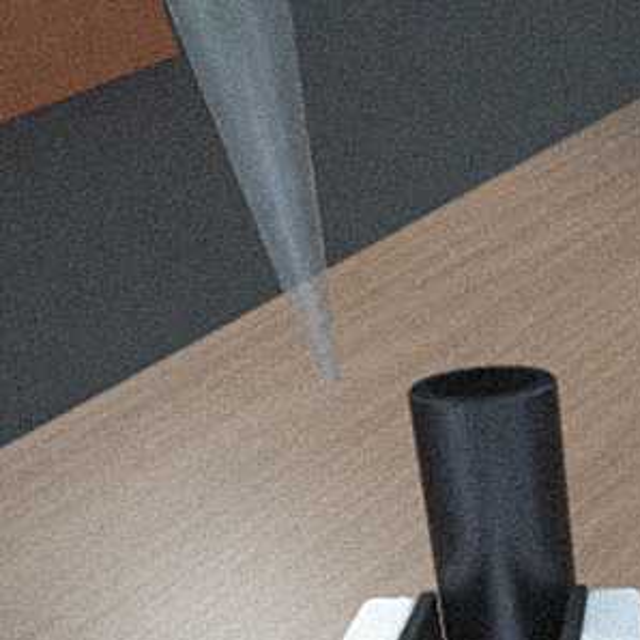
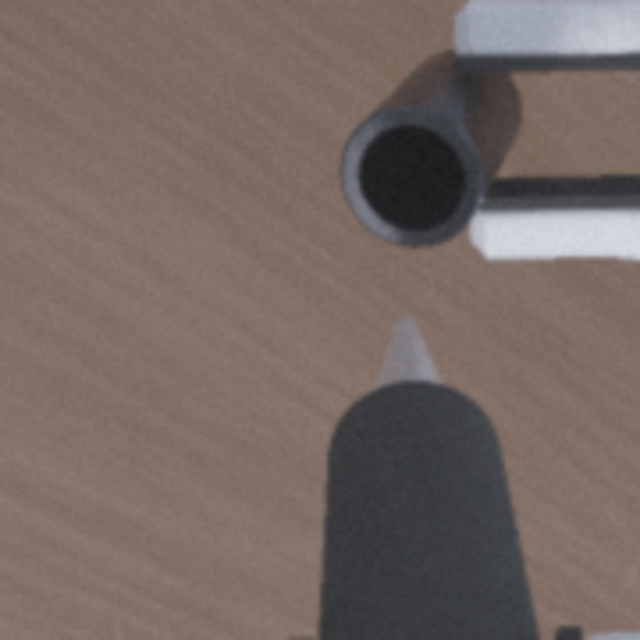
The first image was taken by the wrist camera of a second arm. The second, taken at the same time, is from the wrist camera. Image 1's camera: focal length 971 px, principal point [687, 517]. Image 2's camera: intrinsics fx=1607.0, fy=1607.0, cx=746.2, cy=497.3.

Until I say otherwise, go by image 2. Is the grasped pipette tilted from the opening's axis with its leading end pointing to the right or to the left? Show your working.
Leading end at [405, 326]
50 mm back along its center line: [418, 494]
If it were straight, that would be at [312, 496]
The difference has a component of 103.9 px to the right
At about 11.08 px/mm, that's 103.9 / 11.08 = 9.4 mm
Its back end leans asin(9.4 / 50) = 11° that way, so its leading end points to the left
So: left

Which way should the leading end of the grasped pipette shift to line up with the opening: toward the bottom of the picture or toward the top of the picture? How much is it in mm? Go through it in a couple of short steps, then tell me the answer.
Leading end at [405, 326], opening at [411, 178]
Gap along the axis ≈ 0.4 mm
Pushed straight in, it lands at [405, 325]
Its miss has a component of 147.2 px toward the bottom of the picture
Scale that way ≈ 8.38 px/mm
Offset = 147.2 / 8.38 = 17.6 mm
So: up, 17.6 mm
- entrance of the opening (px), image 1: [482, 382]
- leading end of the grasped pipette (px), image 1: [331, 380]
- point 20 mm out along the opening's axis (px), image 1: [459, 192]
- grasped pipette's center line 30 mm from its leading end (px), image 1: [254, 95]
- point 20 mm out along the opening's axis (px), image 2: [379, 221]
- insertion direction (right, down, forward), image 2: [-0.03, -0.40, 0.91]
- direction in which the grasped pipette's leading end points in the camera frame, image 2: [-0.21, -0.40, 0.89]
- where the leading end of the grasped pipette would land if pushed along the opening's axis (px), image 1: [331, 383]

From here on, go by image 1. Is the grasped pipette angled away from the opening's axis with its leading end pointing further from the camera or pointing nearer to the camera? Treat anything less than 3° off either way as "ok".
further

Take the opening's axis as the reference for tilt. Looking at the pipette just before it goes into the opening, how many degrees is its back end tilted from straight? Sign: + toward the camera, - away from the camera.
+10°
